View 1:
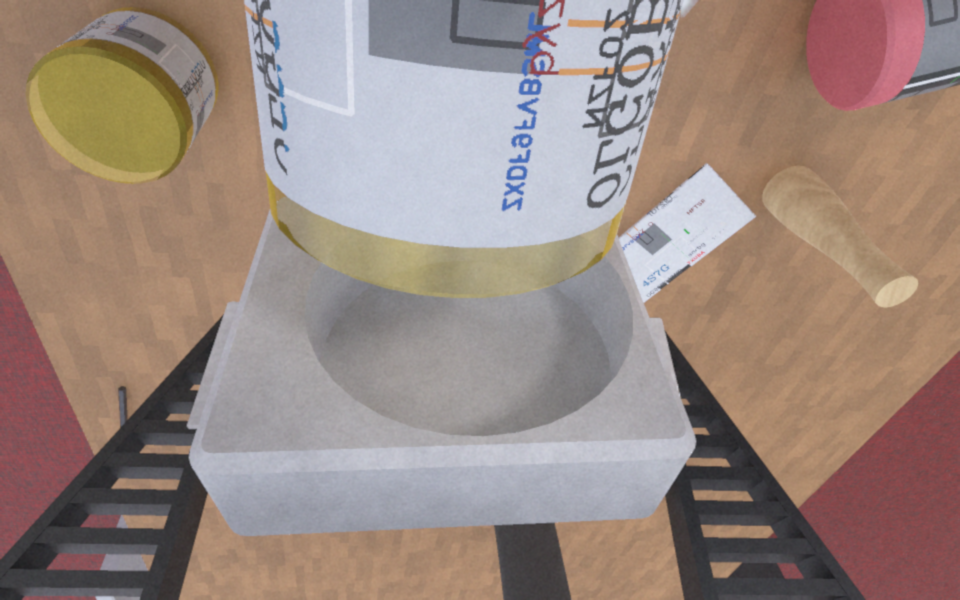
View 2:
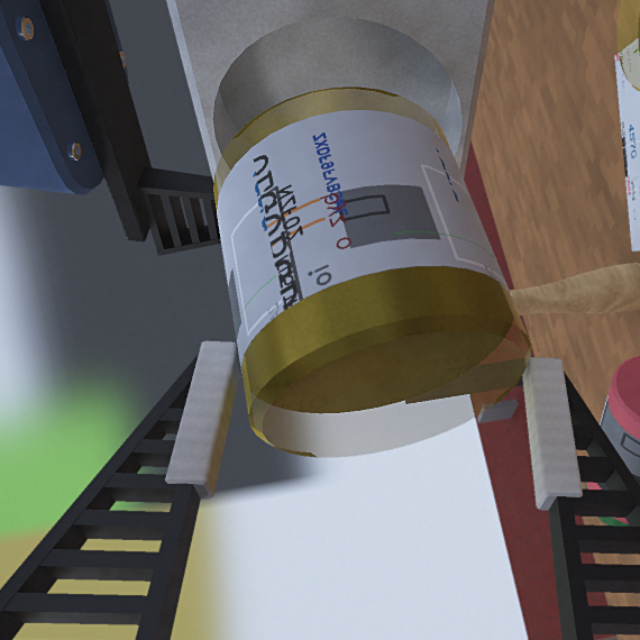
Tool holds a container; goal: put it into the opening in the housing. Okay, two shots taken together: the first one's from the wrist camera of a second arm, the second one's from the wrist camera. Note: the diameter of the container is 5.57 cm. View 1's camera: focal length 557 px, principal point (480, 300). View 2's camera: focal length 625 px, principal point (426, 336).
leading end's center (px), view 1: (447, 207)
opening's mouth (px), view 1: (471, 294)
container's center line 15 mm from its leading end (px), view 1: (454, 117)
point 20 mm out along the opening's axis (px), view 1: (476, 212)
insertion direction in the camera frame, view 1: [-0.06, 0.71, 0.71]
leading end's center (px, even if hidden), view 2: (335, 181)
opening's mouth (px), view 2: (341, 135)
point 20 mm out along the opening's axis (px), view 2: (345, 189)
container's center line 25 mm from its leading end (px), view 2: (359, 264)
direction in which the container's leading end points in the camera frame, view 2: [-0.27, -0.84, 0.46]
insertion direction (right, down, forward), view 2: [-0.12, -0.83, 0.54]
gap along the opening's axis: 23 mm
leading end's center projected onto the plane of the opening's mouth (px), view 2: (331, 119)
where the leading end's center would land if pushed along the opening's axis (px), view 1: (445, 303)
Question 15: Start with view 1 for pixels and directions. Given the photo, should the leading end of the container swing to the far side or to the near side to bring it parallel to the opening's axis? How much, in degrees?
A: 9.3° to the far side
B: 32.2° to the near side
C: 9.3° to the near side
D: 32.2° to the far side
A
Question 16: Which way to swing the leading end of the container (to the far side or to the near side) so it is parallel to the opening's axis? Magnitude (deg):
9.3° to the far side
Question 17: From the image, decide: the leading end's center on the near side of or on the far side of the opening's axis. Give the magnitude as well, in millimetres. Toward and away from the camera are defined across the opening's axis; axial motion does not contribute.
3 mm to the near side
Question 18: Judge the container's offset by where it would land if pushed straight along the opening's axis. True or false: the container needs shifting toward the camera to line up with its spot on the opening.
False
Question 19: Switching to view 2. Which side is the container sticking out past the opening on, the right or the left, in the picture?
left
